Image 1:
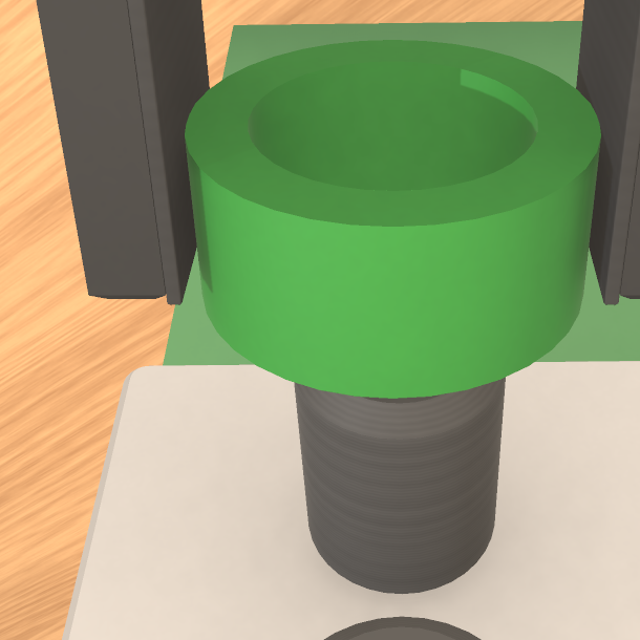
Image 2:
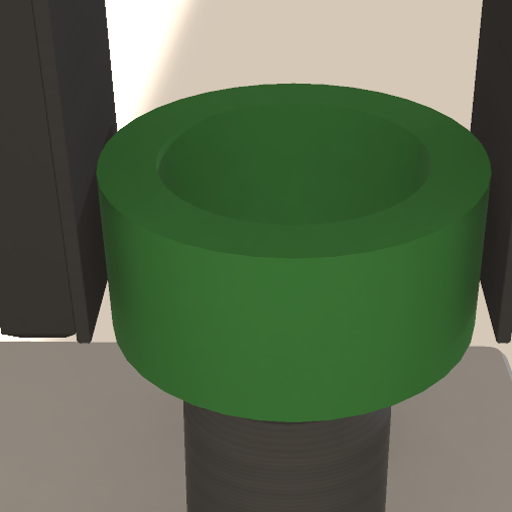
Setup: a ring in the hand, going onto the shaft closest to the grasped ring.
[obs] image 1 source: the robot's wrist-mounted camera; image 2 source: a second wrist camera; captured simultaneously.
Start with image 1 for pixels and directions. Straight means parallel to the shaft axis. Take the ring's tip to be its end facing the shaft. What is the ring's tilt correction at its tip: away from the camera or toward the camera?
The tip needs 7.8° away from the camera.
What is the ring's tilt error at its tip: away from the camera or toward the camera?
The tip is off by 7.8° toward the camera.
